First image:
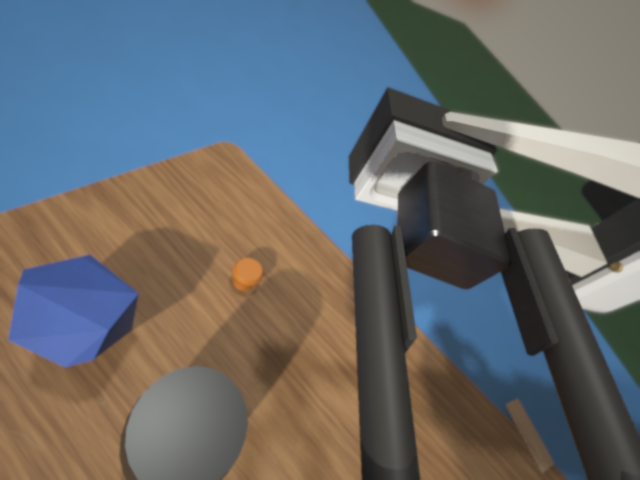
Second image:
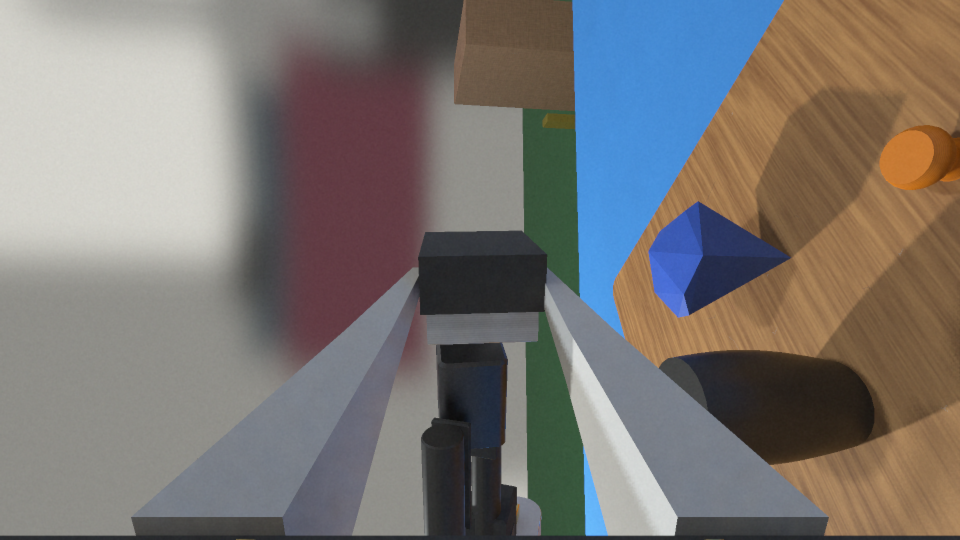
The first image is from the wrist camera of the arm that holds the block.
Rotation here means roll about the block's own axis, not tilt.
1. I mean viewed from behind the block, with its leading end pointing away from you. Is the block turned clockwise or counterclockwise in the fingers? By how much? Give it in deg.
22.1° clockwise

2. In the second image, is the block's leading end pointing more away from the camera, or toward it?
Toward

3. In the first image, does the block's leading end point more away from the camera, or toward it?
Away

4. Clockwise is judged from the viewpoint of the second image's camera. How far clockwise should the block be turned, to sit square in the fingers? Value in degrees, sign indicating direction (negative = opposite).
22.1
